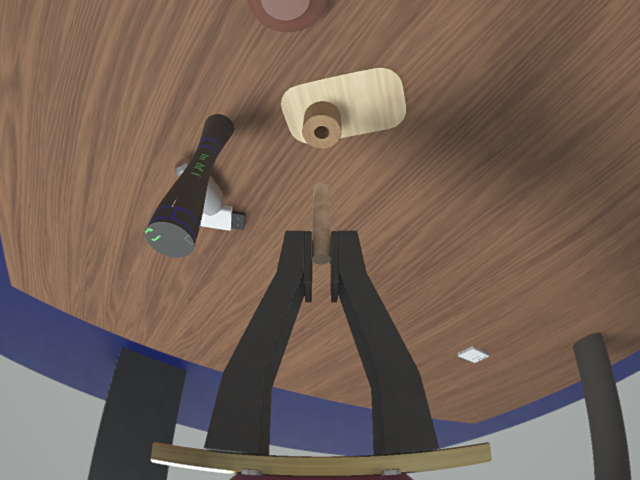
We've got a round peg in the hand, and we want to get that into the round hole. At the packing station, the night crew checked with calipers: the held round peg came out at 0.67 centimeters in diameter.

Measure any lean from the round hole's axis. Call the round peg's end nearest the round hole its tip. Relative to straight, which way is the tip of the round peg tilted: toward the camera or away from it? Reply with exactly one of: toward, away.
toward
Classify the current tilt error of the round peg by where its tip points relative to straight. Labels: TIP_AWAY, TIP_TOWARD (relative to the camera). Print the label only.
TIP_TOWARD
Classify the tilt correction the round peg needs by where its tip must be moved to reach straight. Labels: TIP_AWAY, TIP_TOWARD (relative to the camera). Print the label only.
TIP_AWAY
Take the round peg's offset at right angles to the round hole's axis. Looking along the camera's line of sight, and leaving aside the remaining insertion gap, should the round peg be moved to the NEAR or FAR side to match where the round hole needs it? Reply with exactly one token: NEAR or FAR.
NEAR
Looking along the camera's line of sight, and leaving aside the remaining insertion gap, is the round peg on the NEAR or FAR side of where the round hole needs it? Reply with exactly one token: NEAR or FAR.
FAR
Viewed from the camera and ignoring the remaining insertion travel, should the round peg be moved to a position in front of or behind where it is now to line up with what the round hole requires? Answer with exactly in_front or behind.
in_front
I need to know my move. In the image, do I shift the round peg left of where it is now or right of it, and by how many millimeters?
Left of it, 0.9 mm
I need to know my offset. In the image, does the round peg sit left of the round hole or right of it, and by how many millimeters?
Right of it, 0.9 mm
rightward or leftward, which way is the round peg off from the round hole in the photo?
rightward
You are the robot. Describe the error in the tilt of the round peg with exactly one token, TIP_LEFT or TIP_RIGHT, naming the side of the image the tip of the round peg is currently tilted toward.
TIP_LEFT
